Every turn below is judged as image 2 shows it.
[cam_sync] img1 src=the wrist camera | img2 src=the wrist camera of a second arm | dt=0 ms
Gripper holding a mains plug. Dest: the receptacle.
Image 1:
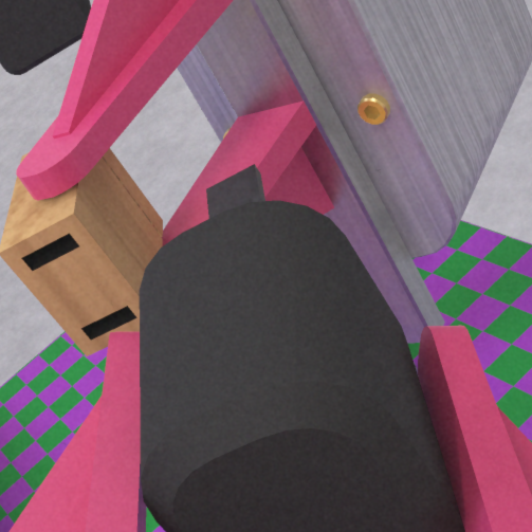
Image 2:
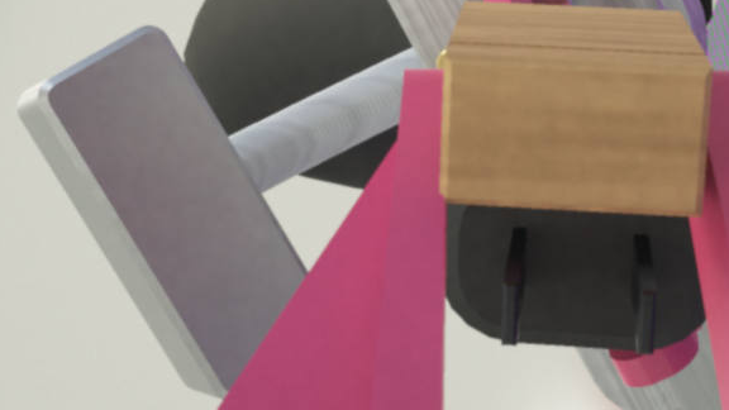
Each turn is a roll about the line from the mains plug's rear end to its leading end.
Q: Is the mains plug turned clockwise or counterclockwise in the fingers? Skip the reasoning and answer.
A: Clockwise
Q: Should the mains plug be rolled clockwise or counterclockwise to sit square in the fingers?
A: Counterclockwise
